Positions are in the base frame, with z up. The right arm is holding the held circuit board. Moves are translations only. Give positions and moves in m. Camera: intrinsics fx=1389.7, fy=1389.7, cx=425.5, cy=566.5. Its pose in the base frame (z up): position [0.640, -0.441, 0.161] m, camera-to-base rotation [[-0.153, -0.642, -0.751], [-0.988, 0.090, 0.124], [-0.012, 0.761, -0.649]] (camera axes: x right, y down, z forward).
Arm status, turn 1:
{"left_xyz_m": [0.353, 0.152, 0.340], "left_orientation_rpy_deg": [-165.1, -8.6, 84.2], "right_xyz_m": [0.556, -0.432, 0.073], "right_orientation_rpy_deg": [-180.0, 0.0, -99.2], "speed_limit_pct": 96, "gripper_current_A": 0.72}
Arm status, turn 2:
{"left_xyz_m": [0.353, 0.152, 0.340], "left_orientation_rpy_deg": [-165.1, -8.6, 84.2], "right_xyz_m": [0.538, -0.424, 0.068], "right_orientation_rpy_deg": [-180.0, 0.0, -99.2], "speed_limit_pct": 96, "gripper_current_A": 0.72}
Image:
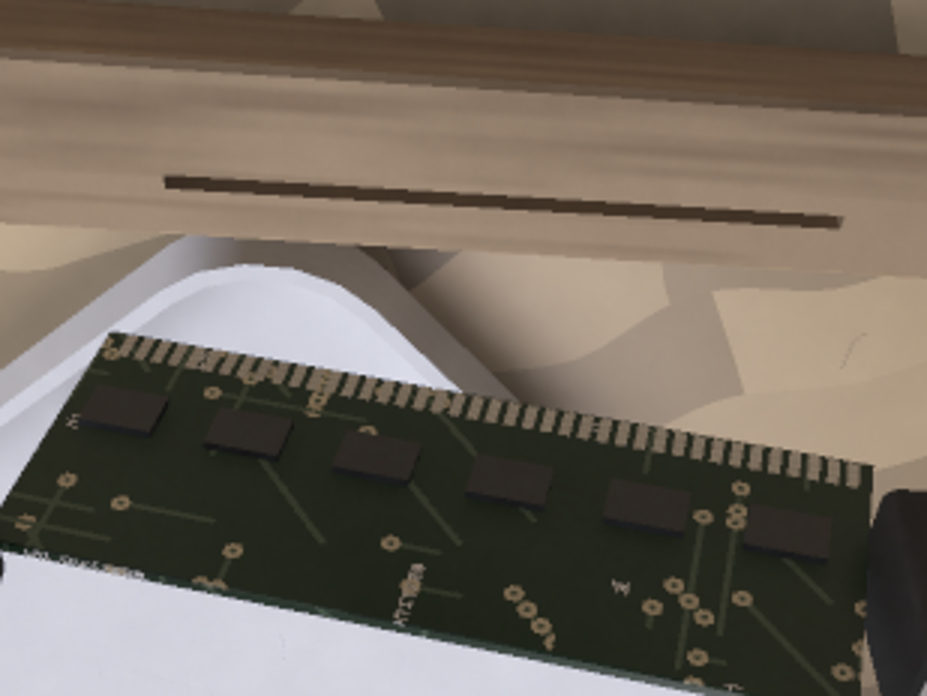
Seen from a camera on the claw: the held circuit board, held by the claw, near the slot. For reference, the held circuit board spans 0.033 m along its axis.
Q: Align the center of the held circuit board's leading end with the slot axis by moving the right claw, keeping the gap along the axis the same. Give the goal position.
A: [0.538, -0.428, 0.068]
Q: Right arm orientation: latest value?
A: [-180.0, 0.0, -99.2]
